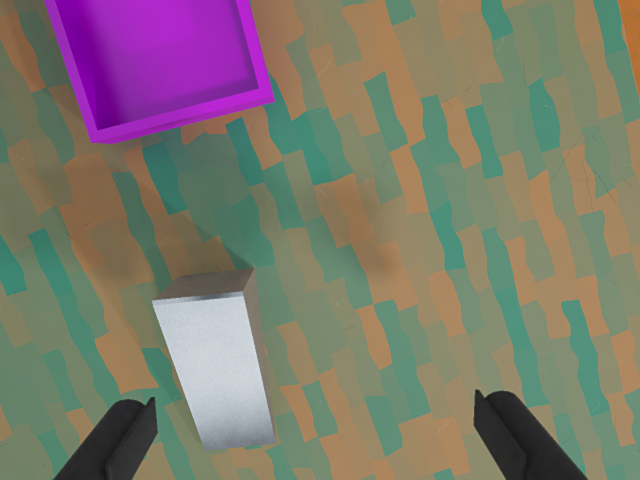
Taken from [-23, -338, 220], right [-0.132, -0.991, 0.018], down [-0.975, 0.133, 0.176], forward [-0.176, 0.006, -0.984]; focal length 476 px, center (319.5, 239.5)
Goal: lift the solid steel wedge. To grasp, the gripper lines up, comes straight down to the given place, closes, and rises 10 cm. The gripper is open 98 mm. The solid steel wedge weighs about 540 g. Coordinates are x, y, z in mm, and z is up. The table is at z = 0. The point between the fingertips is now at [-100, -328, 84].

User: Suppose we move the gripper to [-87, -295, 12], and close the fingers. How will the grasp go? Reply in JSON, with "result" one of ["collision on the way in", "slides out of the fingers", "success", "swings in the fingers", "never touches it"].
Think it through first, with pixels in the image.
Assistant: Open fingertips: [128, 311] and [344, 307]
Their height above the table: 12 mm
Way in: clear.
The fingers overlap it by 24 mm from their tips.
Width at the pads: 35 mm
Once gripped, the pads press on it head-on.
Weight: about 540 g
Center of mass: [220, 346], 17 mm horizontally from the middle of where it's gripped
The pads can hold that.
Answer: {"result": "success"}

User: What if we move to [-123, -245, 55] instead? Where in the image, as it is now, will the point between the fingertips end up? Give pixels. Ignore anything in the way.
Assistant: [105, 453]
